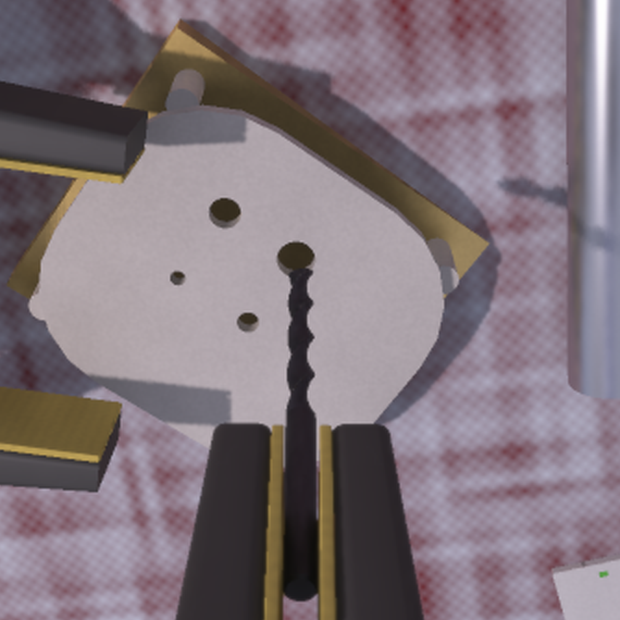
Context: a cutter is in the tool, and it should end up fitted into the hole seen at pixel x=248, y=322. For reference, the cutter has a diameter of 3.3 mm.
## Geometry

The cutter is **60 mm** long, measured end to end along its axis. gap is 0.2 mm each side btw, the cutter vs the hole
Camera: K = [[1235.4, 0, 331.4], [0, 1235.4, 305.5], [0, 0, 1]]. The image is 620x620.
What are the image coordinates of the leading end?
[301, 273]
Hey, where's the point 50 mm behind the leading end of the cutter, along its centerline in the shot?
[300, 519]
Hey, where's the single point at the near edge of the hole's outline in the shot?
[248, 312]
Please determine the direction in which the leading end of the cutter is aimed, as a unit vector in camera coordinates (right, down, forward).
[-0.02, -0.50, 0.87]
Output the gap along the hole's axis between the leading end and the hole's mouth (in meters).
0.0308 m
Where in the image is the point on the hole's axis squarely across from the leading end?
[238, 418]
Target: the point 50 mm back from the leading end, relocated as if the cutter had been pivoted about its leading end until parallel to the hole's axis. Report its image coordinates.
[298, 483]
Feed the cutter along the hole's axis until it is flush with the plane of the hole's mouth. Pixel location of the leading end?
[302, 194]
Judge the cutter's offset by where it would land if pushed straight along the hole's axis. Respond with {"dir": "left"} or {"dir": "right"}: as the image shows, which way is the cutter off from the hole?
{"dir": "right"}
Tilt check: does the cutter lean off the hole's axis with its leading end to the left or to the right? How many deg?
Left, 0.6°
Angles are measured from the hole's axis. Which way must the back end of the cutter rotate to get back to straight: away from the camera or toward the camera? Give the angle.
Toward the camera, 4.8°
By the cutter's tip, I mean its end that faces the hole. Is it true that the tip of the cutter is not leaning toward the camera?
No
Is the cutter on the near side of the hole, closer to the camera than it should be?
Yes
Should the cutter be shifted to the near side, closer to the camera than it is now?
No
